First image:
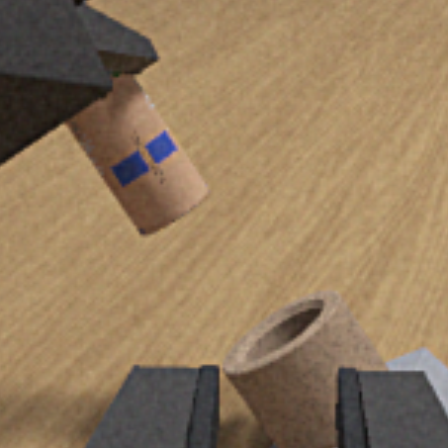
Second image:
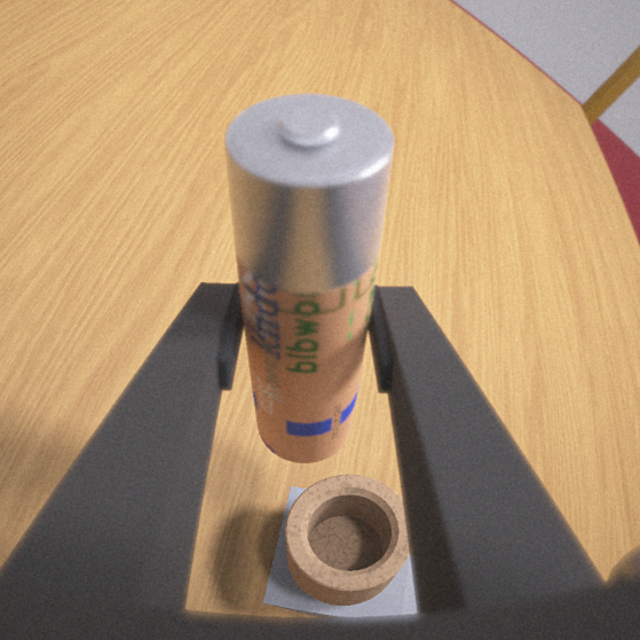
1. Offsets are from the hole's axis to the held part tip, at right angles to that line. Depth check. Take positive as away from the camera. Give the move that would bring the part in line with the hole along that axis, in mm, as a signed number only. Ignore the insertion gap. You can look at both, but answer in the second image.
-11.9

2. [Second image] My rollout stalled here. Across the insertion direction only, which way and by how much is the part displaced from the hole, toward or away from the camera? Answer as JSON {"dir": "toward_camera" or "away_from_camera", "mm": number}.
{"dir": "away_from_camera", "mm": 11.9}

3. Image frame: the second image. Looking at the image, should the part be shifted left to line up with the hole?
No
